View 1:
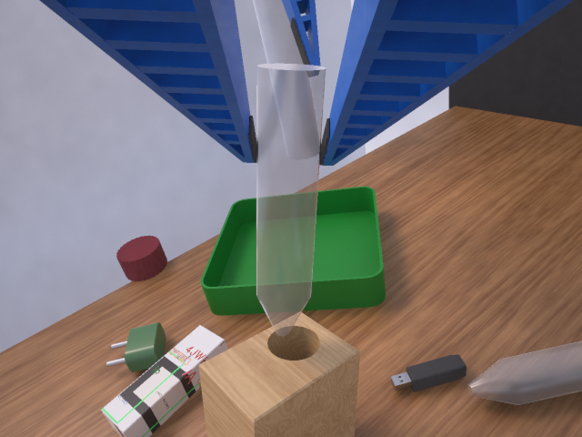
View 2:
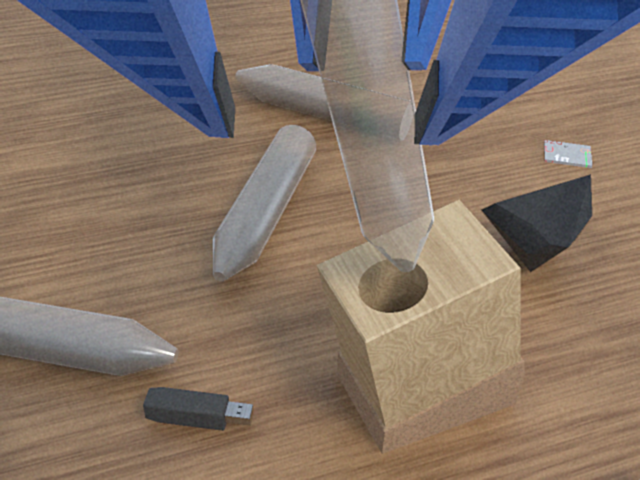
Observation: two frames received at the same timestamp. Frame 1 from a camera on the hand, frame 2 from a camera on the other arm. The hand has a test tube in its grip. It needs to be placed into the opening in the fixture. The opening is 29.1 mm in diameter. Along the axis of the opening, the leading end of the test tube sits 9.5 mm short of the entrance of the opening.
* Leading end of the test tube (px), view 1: x=282, y=332
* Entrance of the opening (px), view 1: x=293, y=342
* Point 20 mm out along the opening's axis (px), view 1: x=293, y=312
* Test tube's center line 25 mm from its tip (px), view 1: x=283, y=292
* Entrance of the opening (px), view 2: x=393, y=284
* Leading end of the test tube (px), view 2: x=406, y=265
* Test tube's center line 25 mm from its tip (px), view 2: x=397, y=222
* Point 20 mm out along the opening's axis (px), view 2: x=387, y=252
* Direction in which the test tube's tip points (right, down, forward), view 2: [0.21, 0.69, 0.69]
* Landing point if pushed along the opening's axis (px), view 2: x=409, y=280
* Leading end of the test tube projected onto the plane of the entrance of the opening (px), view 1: x=282, y=346

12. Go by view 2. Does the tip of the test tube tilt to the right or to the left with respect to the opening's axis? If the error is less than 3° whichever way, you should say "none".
none

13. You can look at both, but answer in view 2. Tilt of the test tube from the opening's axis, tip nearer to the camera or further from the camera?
Nearer

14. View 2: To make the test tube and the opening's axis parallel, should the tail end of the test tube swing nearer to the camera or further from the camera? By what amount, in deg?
Nearer, 2°

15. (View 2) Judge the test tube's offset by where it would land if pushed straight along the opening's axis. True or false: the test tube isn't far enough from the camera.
False

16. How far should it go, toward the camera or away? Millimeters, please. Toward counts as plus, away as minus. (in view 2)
+0.8 mm
